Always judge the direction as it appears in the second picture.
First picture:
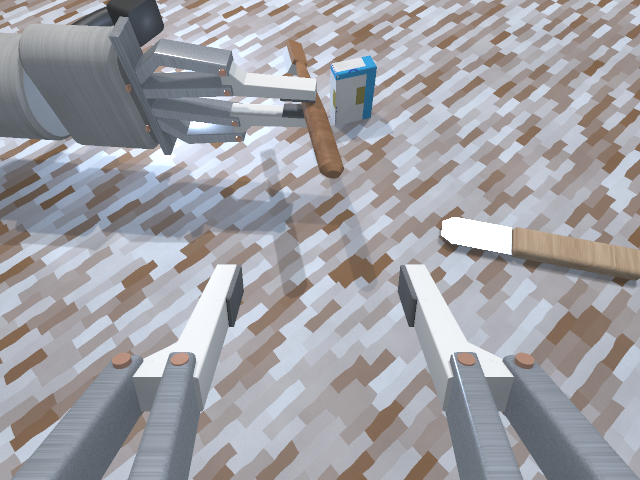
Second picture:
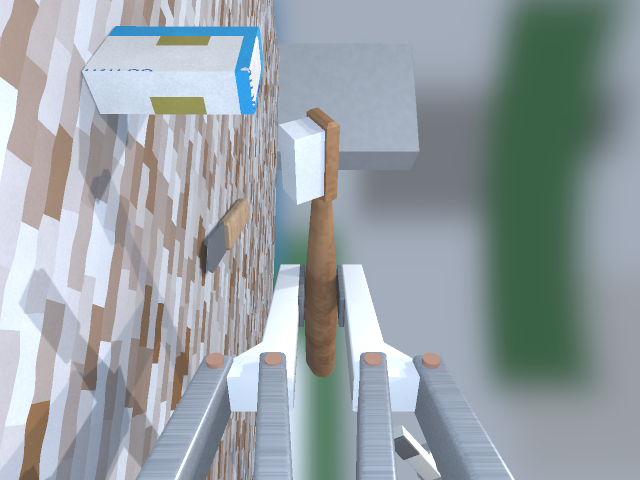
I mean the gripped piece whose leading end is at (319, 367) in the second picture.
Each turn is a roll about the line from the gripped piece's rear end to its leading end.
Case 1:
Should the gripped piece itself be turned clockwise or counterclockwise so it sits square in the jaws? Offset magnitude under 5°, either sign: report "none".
clockwise

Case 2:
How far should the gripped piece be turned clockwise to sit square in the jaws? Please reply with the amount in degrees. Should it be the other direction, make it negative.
30

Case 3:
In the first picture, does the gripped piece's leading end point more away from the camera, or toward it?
toward
